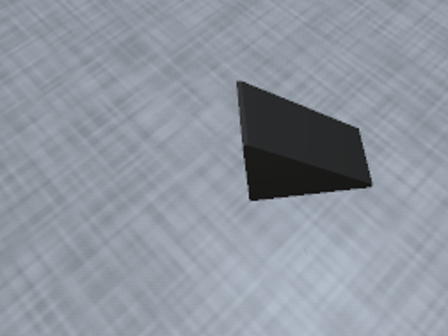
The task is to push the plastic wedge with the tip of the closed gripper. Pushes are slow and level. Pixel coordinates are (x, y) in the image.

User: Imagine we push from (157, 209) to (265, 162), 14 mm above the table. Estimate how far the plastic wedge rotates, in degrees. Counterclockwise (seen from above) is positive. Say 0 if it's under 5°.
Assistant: 0

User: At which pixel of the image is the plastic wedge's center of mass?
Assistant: (289, 148)

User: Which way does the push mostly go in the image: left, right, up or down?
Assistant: right
